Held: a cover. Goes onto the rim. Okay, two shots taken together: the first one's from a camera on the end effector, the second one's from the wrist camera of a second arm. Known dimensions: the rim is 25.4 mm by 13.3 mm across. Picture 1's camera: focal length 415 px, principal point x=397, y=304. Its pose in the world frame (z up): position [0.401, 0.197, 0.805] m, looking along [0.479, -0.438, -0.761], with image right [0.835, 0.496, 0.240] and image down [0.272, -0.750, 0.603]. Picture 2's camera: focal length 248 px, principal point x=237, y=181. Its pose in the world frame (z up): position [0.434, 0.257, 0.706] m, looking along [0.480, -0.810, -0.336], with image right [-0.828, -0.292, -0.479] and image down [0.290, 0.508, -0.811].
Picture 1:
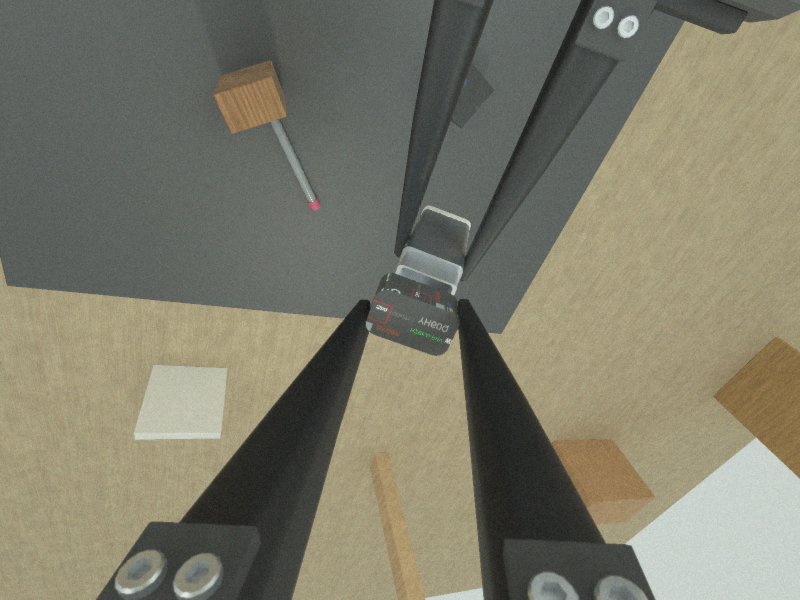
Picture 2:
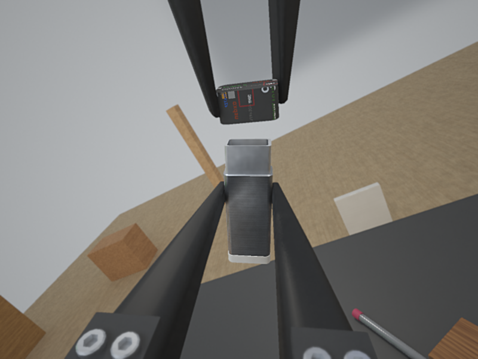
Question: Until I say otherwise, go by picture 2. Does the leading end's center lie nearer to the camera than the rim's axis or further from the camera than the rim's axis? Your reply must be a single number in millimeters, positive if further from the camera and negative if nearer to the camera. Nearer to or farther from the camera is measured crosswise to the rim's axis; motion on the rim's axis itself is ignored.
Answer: 0.4
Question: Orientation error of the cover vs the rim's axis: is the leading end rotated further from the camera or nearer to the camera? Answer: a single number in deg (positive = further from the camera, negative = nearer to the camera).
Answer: 5
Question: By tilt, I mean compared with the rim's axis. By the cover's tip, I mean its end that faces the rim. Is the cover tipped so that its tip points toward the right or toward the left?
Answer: Its tip points toward the right.
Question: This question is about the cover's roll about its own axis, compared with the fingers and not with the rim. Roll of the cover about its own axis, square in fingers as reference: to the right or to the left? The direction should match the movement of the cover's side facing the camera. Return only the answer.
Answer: Left
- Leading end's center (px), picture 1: x=414, y=304
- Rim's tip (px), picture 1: x=422, y=288
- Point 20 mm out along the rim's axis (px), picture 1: x=414, y=312
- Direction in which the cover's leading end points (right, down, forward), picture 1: [0.08, -0.43, 0.90]
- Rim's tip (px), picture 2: x=248, y=142
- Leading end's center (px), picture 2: x=249, y=117
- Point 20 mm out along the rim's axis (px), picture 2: x=247, y=104
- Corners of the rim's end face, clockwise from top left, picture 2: x=227, y=138, x=270, y=138, x=271, y=146, x=223, y=146
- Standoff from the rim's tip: 13.6 mm
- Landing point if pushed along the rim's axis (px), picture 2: x=250, y=141
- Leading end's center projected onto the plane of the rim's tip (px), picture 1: x=419, y=288
